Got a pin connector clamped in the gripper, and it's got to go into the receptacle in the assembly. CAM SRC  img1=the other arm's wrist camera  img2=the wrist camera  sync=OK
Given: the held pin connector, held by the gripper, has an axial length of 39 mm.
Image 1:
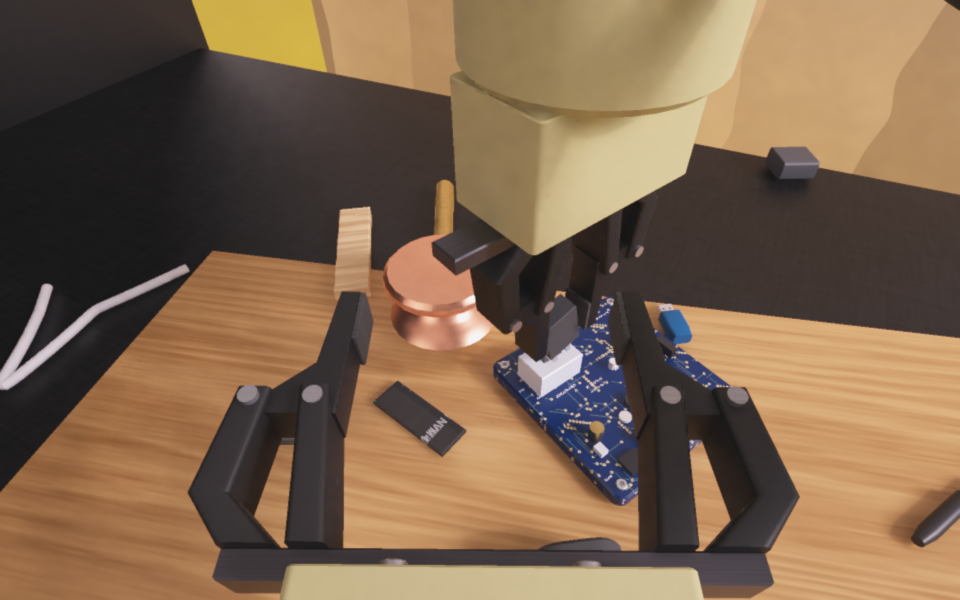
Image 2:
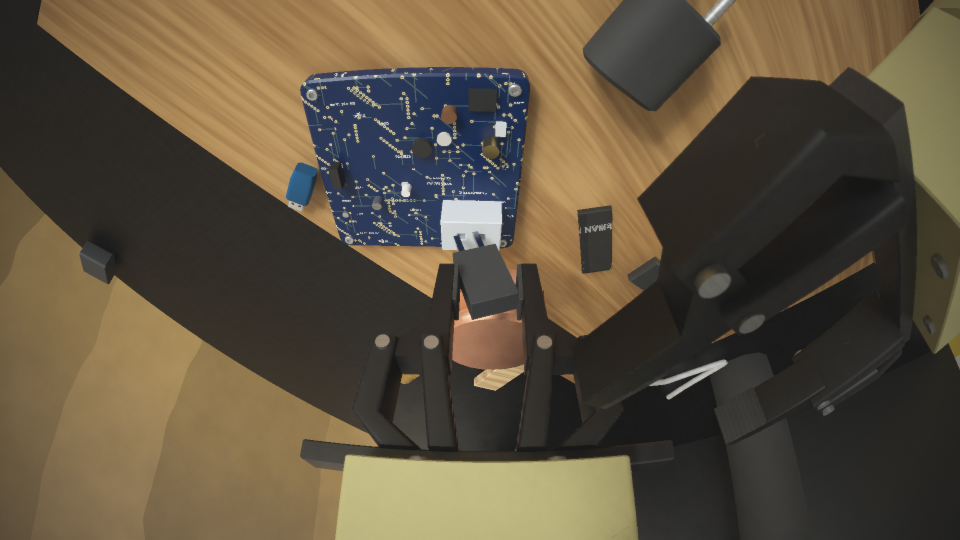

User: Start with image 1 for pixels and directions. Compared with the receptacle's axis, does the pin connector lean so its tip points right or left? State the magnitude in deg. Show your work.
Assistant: Tip at (560, 354)
30 mm back along its center line: (555, 323)
If it were straight, that would be at (566, 308)
The difference has a component of 9.6 px left
At about 2.4 px/mm, that's 9.6 / 2.4 = 4.0 mm
Its tail end leans asin(4.0 / 30) = 8° that way, so its tip points right
Answer: 8° right
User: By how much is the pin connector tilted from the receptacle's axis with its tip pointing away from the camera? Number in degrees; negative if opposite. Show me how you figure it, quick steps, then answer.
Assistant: Tip at (560, 354)
30 mm back along its center line: (555, 323)
If it were straight, that would be at (566, 308)
The difference has a component of 13.9 px towards the camera
At about 1.69 px/mm, that's 13.9 / 1.69 = 8.2 mm
Its tail end leans asin(8.2 / 30) = 16° that way, so its tip points away from the camera
Answer: 16
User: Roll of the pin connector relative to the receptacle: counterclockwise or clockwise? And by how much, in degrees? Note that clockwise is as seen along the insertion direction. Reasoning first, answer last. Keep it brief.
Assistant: Across its tip, its midline runs from (552, 361) to (568, 346)
Matched to the receptacle, that would run from (552, 361) to (568, 347)
So it's rolled about 2° counterclockwise
Answer: 2° counterclockwise
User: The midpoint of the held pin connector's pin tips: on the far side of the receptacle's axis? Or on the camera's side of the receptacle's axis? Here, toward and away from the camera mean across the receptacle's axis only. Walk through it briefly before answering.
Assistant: Image 1: tip at (560, 354), receptacle at (550, 355)
Image 2: tip at (465, 235), receptacle at (471, 237)
Let g be the gap along the axis, d the offset away from image 1's camera, and s the offset to the right in image 1
s ≈ 4.5 mm
In image 1 it looks 1.1 mm out along the axis: 0.65 g + 0.76 d - 0.01 s = 1.1
In image 2 it looks -2.2 mm across the axis (right is positive): -0.72 d - 0.69 s = -2.2
Solving: g = 3.2 mm, d = -1.3 mm
Answer: Camera's side
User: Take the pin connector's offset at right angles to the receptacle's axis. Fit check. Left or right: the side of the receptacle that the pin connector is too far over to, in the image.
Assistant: Right
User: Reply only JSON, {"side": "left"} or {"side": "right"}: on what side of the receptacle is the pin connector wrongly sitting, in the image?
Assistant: {"side": "right"}
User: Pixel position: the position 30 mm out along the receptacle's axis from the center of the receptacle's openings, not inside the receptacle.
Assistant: (555, 310)
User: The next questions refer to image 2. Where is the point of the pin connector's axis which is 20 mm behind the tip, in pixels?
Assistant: (479, 268)
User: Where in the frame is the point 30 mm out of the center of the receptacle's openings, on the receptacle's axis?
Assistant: (468, 294)
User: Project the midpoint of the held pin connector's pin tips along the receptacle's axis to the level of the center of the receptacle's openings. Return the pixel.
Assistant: (466, 230)
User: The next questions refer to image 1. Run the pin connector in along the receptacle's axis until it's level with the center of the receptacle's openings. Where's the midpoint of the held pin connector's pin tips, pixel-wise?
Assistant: (559, 358)
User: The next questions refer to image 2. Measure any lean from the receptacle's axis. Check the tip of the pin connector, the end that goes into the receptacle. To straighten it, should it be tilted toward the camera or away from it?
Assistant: Toward the camera
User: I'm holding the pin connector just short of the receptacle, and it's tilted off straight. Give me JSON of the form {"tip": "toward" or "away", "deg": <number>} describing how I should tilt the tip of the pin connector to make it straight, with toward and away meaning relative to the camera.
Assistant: {"tip": "toward", "deg": 6}
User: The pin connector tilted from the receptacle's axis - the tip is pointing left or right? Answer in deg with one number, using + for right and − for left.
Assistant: -17
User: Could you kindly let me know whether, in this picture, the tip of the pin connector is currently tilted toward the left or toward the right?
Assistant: The tip is tilted toward the left.
